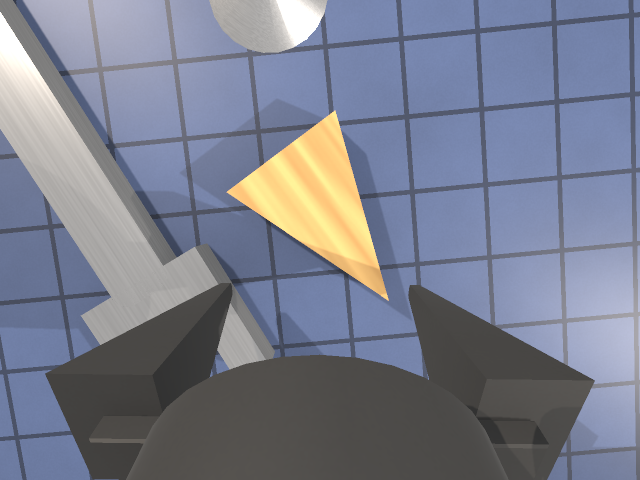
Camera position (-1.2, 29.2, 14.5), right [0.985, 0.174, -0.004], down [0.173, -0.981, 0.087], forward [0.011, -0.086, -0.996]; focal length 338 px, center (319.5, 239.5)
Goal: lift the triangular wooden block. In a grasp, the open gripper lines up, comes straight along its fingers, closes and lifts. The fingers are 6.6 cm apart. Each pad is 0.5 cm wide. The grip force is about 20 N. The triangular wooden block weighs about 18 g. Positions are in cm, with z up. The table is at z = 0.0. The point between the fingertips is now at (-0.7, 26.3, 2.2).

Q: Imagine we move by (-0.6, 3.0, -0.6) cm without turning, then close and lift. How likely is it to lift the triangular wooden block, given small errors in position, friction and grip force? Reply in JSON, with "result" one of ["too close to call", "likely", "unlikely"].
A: {"result": "too close to call"}

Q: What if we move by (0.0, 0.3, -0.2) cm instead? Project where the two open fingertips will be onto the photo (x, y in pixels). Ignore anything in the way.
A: (234, 279) and (409, 281)

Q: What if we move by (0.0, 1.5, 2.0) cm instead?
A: (222, 254) and (435, 257)
